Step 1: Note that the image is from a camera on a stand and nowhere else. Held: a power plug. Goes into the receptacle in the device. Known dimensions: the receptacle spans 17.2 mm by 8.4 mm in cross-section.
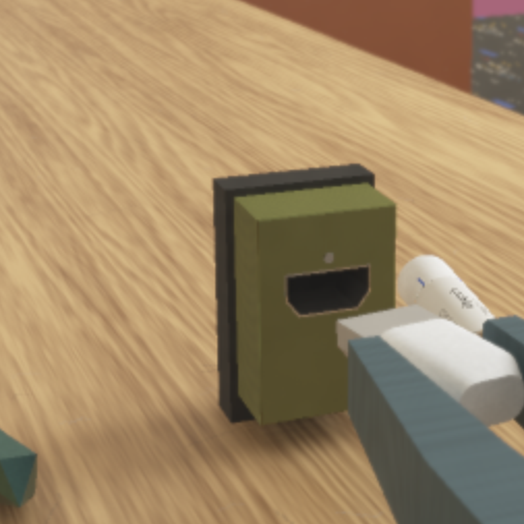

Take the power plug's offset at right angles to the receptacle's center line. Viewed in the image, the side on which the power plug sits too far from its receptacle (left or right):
Right
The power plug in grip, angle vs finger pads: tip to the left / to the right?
Left
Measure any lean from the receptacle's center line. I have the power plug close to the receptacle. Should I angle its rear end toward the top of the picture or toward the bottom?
Bottom
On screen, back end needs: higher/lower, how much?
Lower, 2.0°
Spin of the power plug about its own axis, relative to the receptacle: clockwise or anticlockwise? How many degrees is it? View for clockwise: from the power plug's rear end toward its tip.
0.0°
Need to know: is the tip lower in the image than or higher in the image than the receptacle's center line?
Lower
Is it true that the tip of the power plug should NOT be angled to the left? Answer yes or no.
yes
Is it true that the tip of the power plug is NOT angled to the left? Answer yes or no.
no
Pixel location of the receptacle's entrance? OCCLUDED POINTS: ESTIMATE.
(328,291)
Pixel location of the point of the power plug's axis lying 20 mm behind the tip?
(436,368)
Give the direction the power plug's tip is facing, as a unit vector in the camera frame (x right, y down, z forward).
[-0.48, -0.20, 0.86]
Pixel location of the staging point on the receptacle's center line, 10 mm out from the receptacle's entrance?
(346,309)
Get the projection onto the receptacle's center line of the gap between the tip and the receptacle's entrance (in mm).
21.0
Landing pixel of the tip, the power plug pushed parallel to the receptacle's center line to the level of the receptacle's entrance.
(336,294)
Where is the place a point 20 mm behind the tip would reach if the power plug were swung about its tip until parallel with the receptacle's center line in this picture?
(421,374)
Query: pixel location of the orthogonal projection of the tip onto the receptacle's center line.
(368,329)
